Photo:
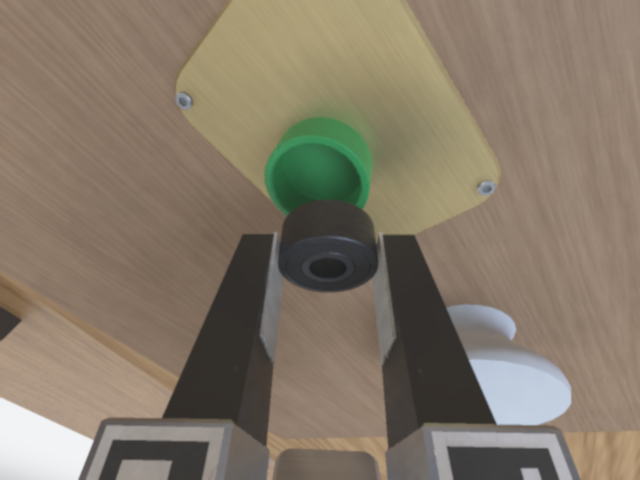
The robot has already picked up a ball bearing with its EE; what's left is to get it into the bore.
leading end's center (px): [328, 232]
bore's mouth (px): [315, 187]
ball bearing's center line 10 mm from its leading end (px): [327, 266]
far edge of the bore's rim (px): [306, 220]
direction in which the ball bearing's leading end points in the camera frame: [0.02, -0.78, 0.63]
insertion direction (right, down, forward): [0.18, -0.66, 0.73]

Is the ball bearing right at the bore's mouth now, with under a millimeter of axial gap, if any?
no
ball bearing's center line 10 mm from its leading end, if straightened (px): [320, 261]

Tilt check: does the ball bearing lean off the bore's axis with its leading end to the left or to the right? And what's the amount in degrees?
left, 11°

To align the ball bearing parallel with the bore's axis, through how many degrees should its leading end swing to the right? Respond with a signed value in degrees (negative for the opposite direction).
11

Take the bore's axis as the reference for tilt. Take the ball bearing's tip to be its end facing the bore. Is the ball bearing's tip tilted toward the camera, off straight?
Yes.

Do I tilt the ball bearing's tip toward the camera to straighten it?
No.

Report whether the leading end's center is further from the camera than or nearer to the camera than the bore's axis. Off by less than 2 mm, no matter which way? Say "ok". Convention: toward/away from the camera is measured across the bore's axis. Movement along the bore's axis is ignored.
further

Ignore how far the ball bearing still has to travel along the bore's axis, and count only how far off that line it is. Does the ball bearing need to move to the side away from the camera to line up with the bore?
No

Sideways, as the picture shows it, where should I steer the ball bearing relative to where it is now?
Further left

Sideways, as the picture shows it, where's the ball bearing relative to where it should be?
Too far right
